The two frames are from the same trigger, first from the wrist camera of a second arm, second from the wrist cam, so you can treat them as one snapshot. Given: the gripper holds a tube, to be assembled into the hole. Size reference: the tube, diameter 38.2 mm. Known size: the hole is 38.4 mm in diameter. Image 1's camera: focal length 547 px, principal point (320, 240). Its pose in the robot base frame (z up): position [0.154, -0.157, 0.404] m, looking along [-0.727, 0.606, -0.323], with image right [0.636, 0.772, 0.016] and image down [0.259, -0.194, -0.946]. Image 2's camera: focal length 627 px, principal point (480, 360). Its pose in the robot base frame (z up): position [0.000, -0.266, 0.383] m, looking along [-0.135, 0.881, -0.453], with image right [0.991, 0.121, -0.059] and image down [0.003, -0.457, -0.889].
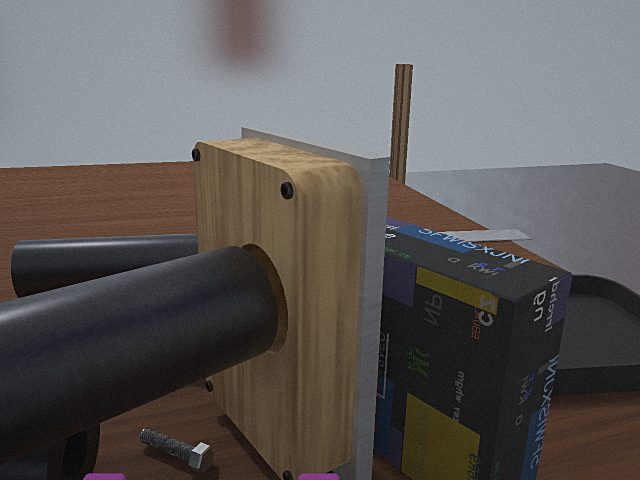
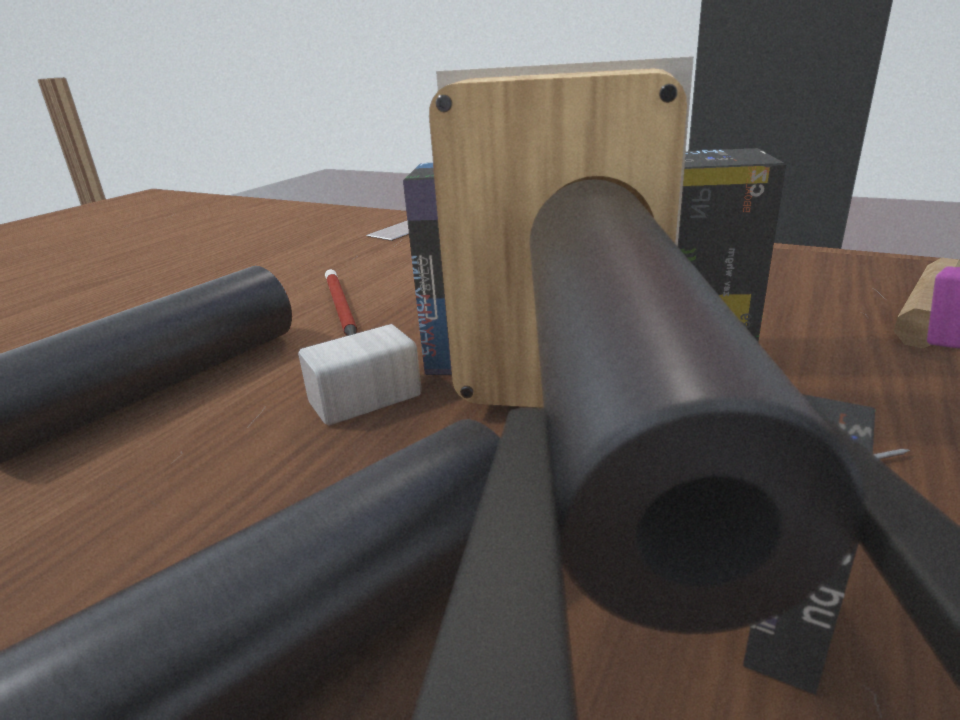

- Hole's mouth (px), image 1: (258, 298)
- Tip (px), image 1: (241, 300)
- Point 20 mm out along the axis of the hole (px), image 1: (204, 312)
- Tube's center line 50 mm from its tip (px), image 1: (95, 349)
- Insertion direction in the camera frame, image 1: [0.82, -0.17, 0.54]
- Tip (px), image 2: (589, 241)
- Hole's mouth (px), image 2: (594, 236)
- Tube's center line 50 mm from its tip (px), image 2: (612, 296)
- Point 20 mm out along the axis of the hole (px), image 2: (591, 255)
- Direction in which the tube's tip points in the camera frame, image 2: [0.05, -0.44, 0.90]
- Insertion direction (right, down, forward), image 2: [0.20, -0.46, 0.87]
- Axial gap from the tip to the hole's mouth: 5.8 mm
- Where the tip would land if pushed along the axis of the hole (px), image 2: (590, 235)
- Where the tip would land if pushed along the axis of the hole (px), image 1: (257, 296)

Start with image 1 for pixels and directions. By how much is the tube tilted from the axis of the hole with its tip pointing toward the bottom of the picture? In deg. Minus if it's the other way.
-3

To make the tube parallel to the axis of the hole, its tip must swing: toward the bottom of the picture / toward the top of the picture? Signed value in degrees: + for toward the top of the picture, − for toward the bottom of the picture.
-3

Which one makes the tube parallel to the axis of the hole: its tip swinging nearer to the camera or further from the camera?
Nearer

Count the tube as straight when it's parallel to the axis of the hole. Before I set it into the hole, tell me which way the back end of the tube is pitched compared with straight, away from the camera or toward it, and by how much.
Toward the camera by 9°

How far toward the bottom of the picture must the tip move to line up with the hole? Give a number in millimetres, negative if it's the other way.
0.7

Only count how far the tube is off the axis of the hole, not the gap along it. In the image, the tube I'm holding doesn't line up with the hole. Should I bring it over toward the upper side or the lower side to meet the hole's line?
lower

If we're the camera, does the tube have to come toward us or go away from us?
toward us

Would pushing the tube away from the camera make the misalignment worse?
Yes

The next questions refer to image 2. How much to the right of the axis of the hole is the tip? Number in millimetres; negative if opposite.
-1.4

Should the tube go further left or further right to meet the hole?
right
